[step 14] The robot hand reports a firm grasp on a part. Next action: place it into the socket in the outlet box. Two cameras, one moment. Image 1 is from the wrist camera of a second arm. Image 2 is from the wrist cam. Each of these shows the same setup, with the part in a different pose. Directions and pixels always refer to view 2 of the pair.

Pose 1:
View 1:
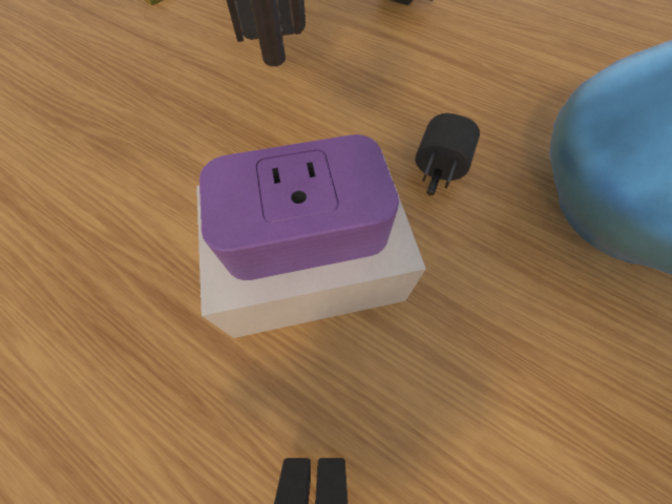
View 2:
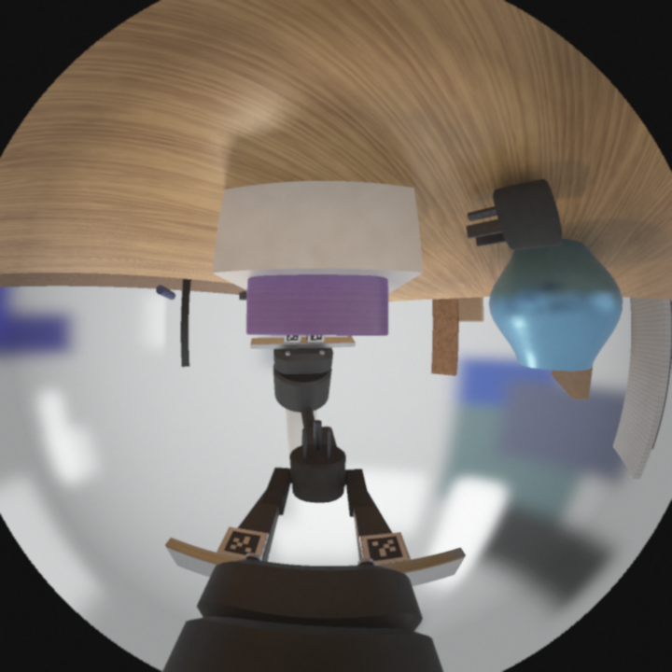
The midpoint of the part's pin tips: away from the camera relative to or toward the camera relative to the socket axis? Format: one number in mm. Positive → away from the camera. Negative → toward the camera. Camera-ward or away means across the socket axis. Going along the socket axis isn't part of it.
0
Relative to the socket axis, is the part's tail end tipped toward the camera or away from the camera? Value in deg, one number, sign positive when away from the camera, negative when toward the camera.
0
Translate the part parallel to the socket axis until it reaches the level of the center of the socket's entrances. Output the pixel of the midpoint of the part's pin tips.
(317, 334)

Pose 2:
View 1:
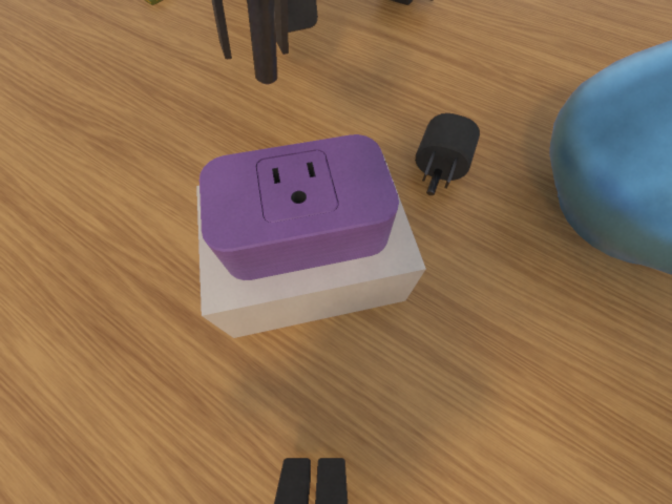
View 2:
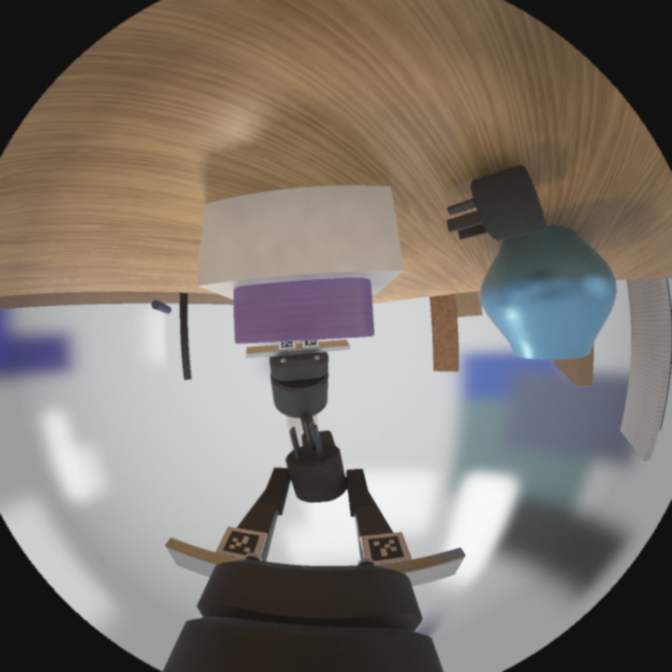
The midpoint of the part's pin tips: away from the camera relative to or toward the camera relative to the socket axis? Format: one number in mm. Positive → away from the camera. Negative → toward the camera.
2
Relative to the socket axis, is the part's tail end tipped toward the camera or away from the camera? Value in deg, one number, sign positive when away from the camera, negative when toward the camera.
-3
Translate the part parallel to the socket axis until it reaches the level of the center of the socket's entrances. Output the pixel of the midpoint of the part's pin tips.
(299, 340)
